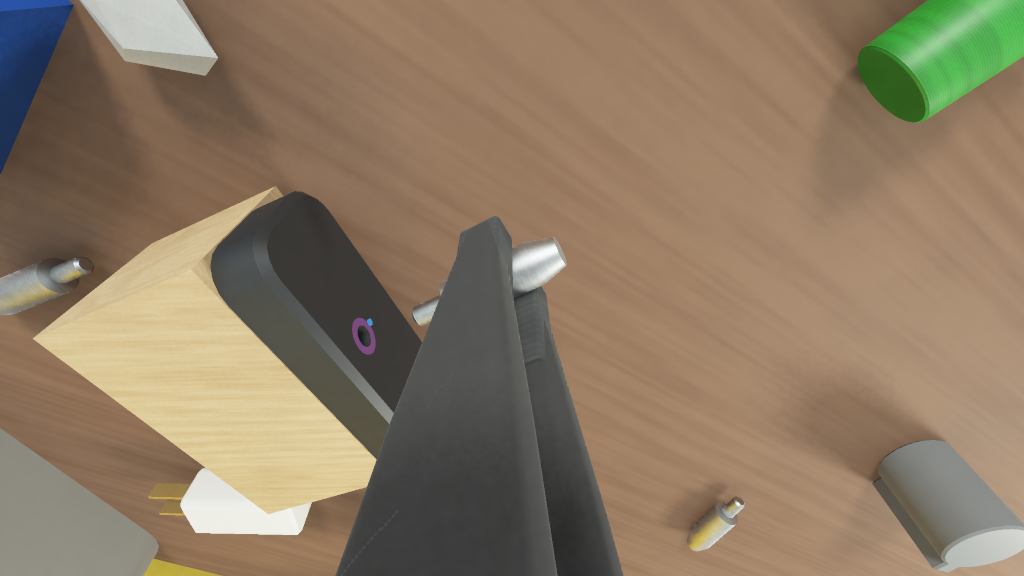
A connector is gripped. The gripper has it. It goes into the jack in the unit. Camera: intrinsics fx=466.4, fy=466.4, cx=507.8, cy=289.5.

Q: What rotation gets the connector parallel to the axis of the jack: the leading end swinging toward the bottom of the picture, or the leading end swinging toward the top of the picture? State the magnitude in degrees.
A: 4° up

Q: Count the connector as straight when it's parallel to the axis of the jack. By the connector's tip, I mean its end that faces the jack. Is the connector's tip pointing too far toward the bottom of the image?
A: Yes

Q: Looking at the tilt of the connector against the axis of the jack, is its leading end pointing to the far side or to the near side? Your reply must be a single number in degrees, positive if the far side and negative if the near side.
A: +3

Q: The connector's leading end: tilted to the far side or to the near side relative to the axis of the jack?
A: far side

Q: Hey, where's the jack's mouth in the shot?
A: (364, 336)

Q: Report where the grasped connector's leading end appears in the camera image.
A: (416, 317)

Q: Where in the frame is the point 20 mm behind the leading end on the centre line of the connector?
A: (482, 286)

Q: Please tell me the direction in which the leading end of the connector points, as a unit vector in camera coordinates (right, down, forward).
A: [-0.88, 0.39, 0.27]

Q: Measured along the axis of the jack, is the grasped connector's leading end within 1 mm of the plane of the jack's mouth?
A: no

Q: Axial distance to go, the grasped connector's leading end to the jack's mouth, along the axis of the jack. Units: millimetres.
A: 15.9 mm

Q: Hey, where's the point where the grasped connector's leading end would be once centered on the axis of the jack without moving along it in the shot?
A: (416, 317)

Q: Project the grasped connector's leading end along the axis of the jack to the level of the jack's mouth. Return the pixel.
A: (364, 336)
